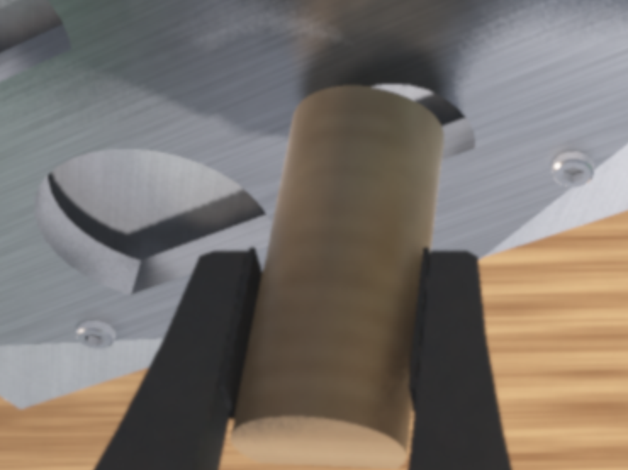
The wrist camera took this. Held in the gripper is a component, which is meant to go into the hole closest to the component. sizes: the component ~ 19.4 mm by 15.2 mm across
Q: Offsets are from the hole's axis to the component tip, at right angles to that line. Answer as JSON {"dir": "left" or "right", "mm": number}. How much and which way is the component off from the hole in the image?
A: {"dir": "left", "mm": 4.2}

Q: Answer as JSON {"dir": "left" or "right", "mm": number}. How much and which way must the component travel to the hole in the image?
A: {"dir": "right", "mm": 4.2}

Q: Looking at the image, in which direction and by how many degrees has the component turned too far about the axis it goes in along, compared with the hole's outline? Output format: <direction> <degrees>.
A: clockwise 26

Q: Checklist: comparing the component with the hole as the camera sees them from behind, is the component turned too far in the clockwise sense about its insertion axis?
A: Yes

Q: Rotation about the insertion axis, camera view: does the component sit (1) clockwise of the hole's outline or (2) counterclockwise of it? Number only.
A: 1

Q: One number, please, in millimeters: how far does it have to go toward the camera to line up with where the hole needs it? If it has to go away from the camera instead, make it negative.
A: -4.1 mm

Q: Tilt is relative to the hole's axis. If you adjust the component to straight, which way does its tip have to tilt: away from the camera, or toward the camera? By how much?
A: Away from the camera, 11 degrees

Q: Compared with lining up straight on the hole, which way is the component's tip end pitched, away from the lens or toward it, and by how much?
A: Toward the lens, 11°

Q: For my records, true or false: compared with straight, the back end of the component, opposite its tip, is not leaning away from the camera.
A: False
